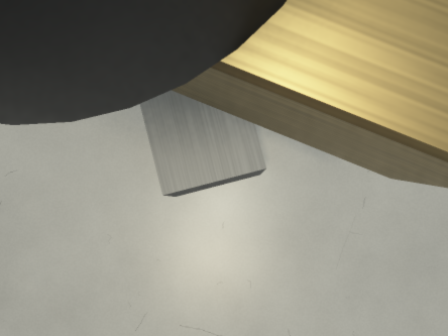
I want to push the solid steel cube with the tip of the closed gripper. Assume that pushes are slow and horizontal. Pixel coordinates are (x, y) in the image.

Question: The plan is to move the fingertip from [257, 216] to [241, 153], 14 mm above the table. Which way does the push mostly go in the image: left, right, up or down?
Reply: up

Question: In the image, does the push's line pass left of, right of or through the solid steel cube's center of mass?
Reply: Right of it

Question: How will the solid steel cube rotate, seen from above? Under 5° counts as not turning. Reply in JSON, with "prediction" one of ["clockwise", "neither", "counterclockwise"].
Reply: {"prediction": "counterclockwise"}
